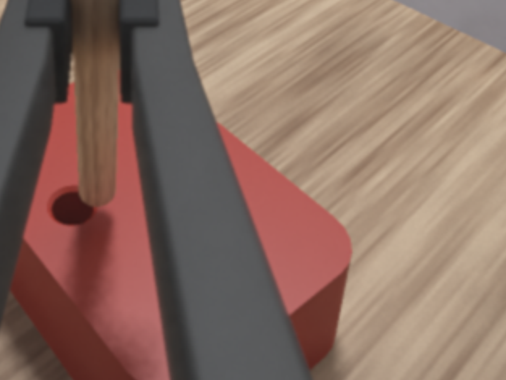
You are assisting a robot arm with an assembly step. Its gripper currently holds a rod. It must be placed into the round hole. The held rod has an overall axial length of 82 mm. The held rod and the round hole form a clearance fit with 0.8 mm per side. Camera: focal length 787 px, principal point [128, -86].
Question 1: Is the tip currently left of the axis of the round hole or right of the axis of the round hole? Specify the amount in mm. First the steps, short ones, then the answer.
Tip at [97, 191], round hole at [72, 205]
Gap along the axis ≈ 7.2 mm
Pushed straight in, it lands at [98, 212]
Its miss has a component of 25.4 px right
Scale that way ≈ 4.12 px/mm
Offset = 25.4 / 4.12 = 6.2 mm
So: 6.2 mm right

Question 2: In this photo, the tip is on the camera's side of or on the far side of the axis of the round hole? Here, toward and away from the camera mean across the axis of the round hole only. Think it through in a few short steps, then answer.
Tip at [97, 191], round hole at [72, 205]
Gap along the axis ≈ 7.2 mm
Pushed straight in, it lands at [98, 212]
Its miss has a component of 8.9 px towards the camera
Scale that way ≈ 3.27 px/mm
Offset = 8.9 / 3.27 = 2.7 mm
So: camera's side

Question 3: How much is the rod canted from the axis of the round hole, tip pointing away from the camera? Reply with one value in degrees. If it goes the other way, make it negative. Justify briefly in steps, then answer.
If it were straight, the rod would be seen about 43° from end-on
It's seen about 28° from end-on
Its upper end leans 43 - 28 = 15° towards the camera, so its tip points away from the camera
So: 15

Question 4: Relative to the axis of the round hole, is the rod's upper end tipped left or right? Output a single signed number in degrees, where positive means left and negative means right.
0

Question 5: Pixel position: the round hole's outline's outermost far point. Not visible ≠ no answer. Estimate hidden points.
[72, 188]

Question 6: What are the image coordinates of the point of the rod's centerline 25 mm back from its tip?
[97, 133]

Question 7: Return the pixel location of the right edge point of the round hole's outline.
[93, 203]

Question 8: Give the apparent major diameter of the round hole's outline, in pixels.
43

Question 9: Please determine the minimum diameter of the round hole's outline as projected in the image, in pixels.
34

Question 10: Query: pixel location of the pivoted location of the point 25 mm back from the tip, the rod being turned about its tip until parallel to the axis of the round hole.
[95, 110]

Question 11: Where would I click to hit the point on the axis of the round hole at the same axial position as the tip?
[71, 183]
